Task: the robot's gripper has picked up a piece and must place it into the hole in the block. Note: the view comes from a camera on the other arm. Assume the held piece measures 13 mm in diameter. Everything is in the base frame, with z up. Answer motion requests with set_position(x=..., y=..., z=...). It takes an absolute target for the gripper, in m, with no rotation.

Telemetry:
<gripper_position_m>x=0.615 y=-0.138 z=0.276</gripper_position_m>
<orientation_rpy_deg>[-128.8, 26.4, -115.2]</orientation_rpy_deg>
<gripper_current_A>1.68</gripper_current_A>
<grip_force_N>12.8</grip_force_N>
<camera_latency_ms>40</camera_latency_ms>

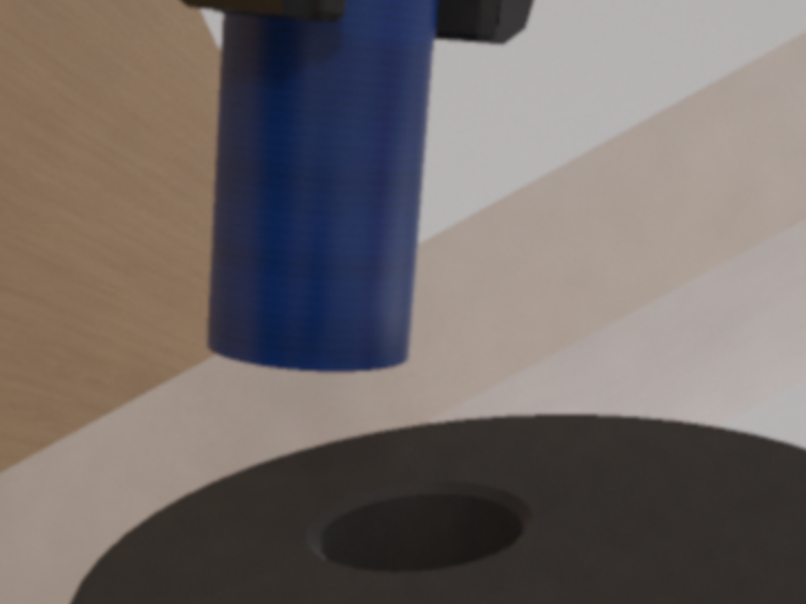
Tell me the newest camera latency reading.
40 ms

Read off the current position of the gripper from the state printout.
x=0.615 y=-0.138 z=0.276

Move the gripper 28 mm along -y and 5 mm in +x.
set_position(x=0.620, y=-0.166, z=0.276)
